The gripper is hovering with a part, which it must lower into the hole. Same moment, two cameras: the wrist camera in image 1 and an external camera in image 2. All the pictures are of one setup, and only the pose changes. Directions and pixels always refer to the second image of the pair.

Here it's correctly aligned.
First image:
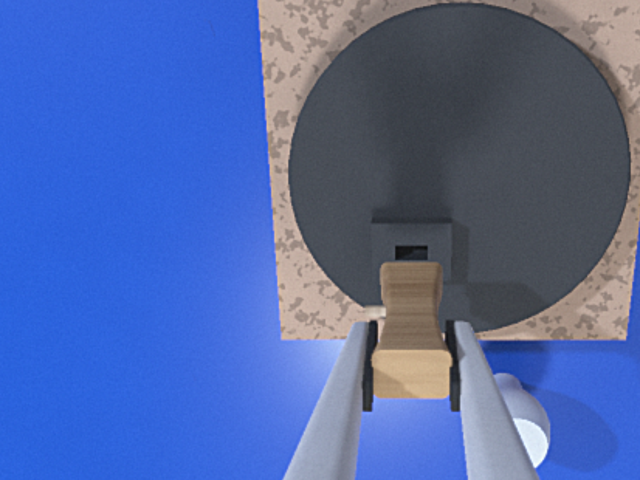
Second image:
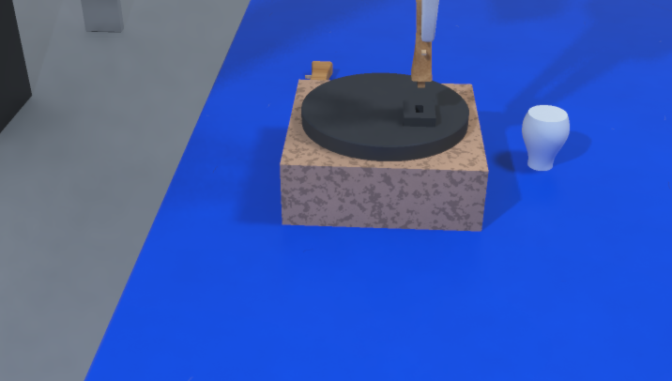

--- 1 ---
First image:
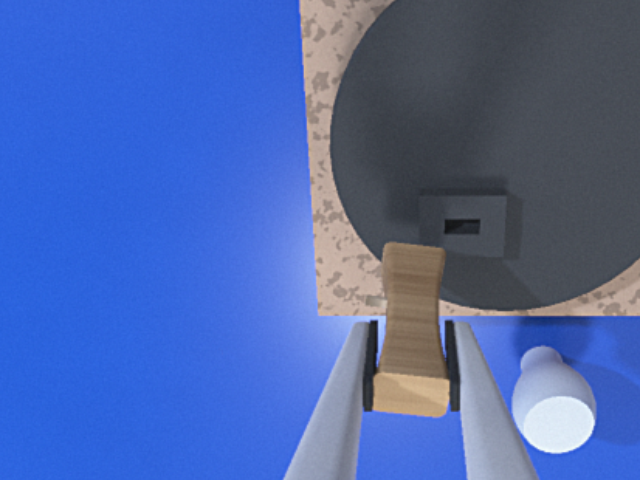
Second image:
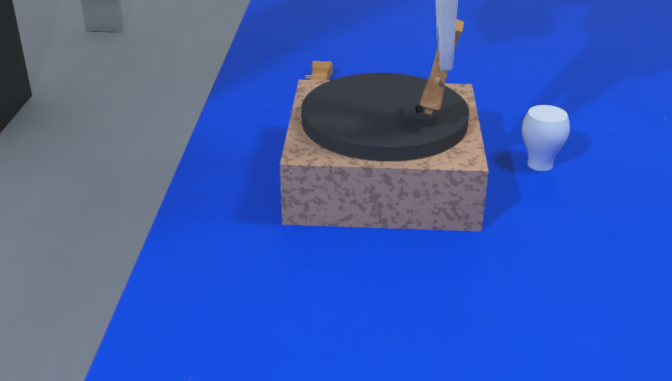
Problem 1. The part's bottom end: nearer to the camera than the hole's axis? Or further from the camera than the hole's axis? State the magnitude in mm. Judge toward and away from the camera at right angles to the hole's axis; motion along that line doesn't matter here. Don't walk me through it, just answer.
nearer, 13.0 mm
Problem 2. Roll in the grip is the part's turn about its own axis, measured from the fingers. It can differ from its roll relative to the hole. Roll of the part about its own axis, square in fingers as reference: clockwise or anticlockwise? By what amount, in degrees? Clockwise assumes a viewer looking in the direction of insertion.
clockwise, 8°
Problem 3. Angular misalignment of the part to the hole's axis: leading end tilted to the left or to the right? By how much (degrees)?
left, 10°
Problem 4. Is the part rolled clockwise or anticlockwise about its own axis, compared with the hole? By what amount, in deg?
clockwise, 8°
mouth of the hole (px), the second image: [419, 108]
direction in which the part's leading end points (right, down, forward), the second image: [-0.18, 0.81, 0.55]
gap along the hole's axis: 5.6 mm

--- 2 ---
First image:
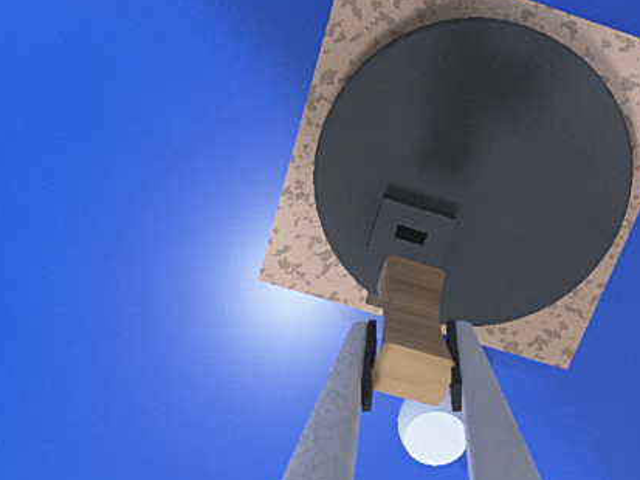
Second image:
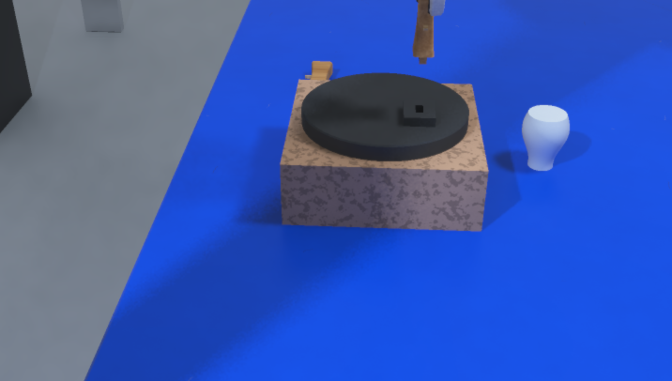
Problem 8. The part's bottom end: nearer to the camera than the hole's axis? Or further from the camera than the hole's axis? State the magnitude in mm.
nearer, 0.1 mm
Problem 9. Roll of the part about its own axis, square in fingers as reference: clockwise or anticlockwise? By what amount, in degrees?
clockwise, 18°
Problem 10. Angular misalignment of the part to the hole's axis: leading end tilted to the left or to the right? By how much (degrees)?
0°
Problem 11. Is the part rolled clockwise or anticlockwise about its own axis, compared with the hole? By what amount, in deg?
0°
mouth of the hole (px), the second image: [419, 108]
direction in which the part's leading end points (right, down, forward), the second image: [-0.01, 0.84, 0.54]
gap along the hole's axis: 29.5 mm

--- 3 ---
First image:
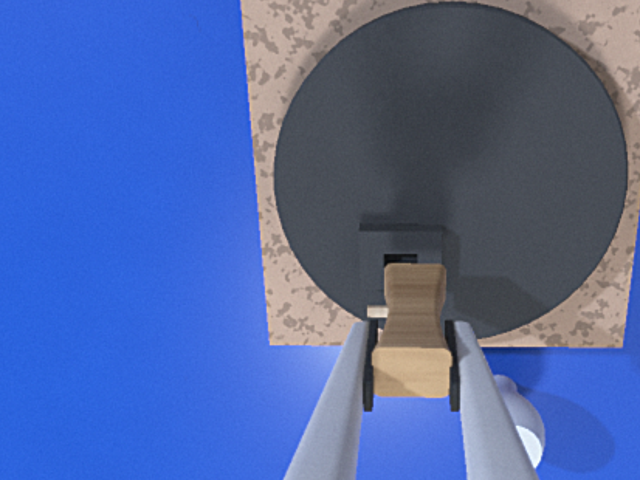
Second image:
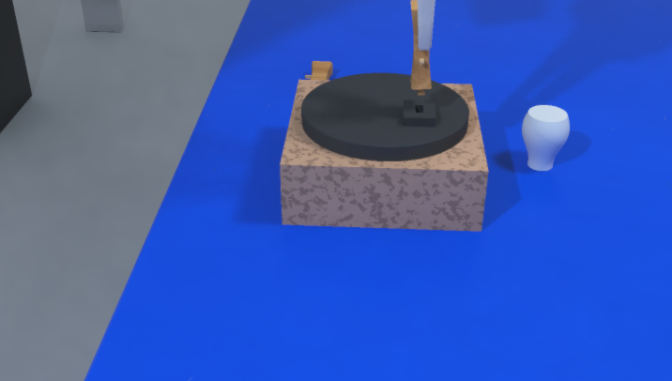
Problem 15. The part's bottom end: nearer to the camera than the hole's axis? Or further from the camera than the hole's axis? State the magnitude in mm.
further, 4.4 mm
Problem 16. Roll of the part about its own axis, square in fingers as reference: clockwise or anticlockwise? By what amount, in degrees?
0°
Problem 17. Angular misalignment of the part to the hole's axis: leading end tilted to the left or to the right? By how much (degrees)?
right, 3°
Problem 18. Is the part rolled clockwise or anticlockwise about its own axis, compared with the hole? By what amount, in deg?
0°
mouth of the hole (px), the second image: [419, 108]
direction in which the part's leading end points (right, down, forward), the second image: [0.04, 0.84, 0.55]
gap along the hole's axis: 8.6 mm
